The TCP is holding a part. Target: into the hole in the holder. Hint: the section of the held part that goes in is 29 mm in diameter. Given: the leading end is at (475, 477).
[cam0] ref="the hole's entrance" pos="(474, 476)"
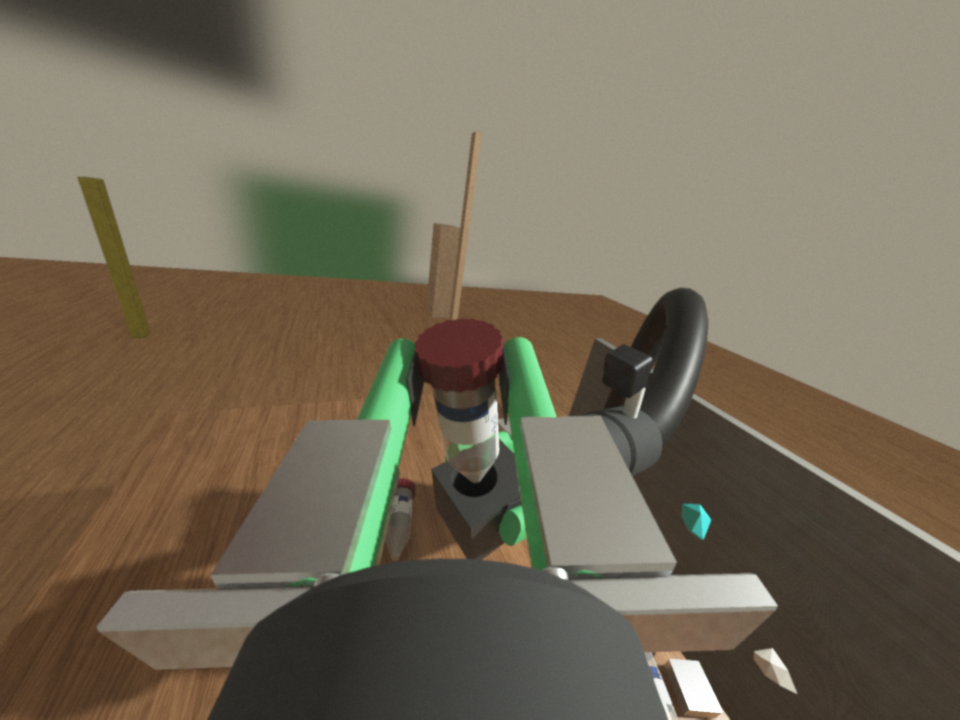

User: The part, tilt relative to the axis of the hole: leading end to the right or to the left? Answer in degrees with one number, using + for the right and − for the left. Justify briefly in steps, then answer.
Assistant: Leading end at (475, 477)
50 mm back along its center line: (468, 418)
If it were straight, that would be at (475, 413)
The difference has a component of 7.0 px to the left
At about 2.0 px/mm, that's 7.0 / 2.0 = 3.5 mm
Its tail end leans asin(3.5 / 50) = 4° that way, so its leading end points to the right
Answer: 4

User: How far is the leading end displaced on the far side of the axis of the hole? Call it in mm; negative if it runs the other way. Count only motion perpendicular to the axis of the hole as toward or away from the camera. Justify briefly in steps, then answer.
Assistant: Leading end at (475, 477), hole at (474, 476)
Gap along the axis ≈ 16.2 mm
Pushed straight in, it lands at (475, 493)
Its miss has a component of 17.5 px nearer to the camera
Scale that way ≈ 1.38 px/mm
Offset = 17.5 / 1.38 = 12.7 mm
Answer: -12.7

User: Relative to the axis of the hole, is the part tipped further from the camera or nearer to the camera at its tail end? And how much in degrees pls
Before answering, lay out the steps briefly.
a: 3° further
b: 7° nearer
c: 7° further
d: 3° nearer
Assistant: If it were straight, the part would be seen about 37° from end-on
It's seen about 34° from end-on
Its tail end leans 37 - 34 = 3° nearer to the camera, so its leading end points further from the camera
Answer: d
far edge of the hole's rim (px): (474, 457)
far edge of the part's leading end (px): (475, 471)
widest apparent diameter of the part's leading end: 12 px
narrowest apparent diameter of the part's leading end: 11 px
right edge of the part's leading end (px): (481, 476)
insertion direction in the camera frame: [-0.01, 0.84, 0.55]
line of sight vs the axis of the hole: 37°
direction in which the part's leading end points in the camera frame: [0.06, 0.80, 0.60]
